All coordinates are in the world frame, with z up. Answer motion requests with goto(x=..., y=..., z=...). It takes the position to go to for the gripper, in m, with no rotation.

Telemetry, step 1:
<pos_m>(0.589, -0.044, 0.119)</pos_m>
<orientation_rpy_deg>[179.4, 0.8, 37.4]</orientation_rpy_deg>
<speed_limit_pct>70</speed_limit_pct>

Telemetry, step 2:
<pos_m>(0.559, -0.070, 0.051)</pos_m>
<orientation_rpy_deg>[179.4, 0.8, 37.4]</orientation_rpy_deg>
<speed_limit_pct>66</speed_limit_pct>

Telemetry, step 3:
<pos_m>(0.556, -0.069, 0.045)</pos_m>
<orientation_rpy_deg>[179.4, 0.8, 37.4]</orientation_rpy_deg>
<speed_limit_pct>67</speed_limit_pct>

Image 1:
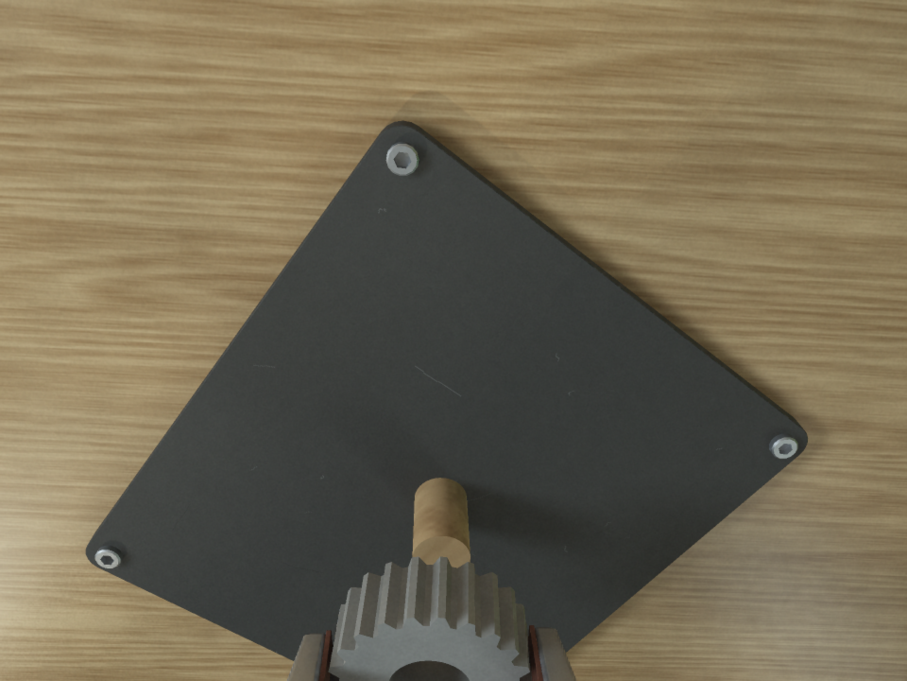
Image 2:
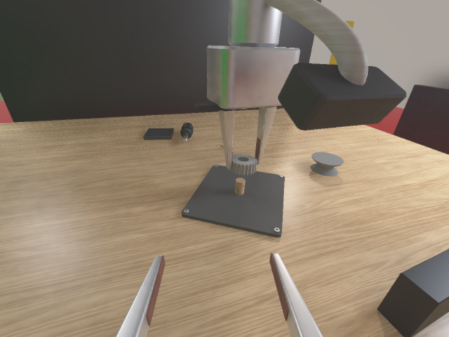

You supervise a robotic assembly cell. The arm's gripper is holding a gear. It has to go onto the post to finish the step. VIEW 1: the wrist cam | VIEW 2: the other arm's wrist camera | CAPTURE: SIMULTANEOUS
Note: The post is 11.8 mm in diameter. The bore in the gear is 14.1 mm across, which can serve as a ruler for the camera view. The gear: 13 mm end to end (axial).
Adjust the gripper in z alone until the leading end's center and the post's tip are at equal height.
goto(x=0.556, y=-0.069, z=0.028)
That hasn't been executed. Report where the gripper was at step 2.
(0.559, -0.070, 0.051)
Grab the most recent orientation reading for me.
[179.4, 0.8, 37.4]
